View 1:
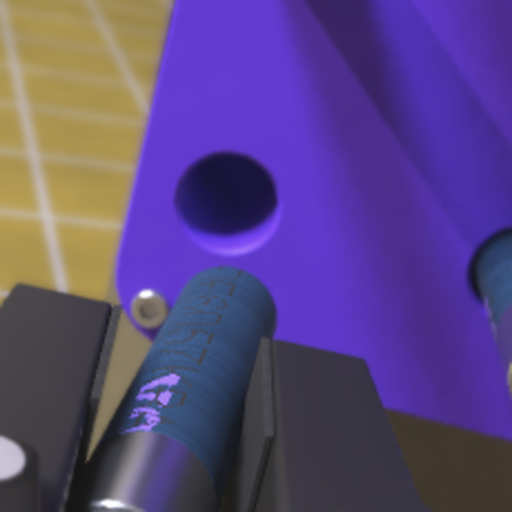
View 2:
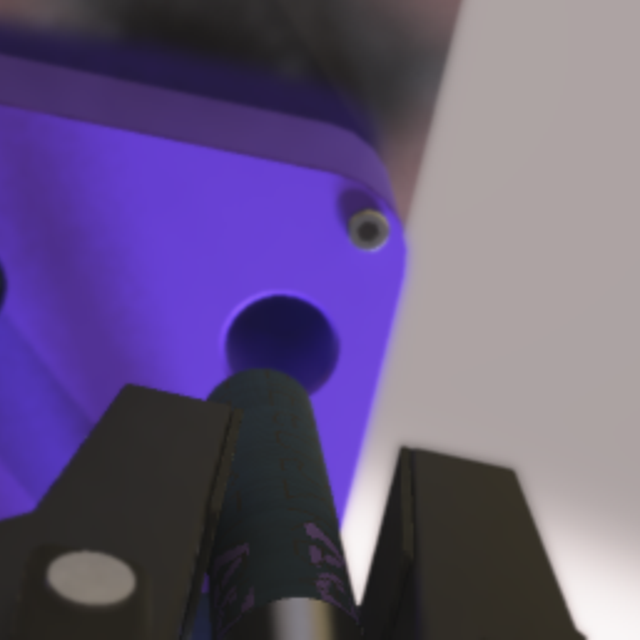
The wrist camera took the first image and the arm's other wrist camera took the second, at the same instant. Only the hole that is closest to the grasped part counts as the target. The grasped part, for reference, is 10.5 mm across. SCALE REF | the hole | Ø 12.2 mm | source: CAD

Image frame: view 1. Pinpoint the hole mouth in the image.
(228, 203)

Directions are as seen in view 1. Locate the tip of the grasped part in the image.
(227, 313)

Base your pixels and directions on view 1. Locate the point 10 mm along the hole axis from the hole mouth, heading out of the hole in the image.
(220, 232)

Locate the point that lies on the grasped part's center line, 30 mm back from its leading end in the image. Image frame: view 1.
(160, 467)

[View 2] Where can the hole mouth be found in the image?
(279, 348)

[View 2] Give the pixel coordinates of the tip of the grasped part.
(256, 419)

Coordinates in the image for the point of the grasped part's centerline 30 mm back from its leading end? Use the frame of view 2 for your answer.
(285, 626)

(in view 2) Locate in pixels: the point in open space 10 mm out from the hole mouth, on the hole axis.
(279, 388)

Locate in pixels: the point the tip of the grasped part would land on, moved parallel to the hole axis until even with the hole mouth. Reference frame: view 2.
(260, 318)

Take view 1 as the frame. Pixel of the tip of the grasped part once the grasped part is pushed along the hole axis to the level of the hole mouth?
(244, 231)

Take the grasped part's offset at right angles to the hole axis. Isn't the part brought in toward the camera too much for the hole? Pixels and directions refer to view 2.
Yes

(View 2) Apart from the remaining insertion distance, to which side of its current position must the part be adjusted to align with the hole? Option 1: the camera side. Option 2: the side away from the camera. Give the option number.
2

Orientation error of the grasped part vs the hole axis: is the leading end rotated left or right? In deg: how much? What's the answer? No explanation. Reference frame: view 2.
left, 5 degrees

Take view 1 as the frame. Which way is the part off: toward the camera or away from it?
Away from the camera, 3.0 mm.

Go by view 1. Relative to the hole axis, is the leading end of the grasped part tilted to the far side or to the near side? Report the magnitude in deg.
0 degrees
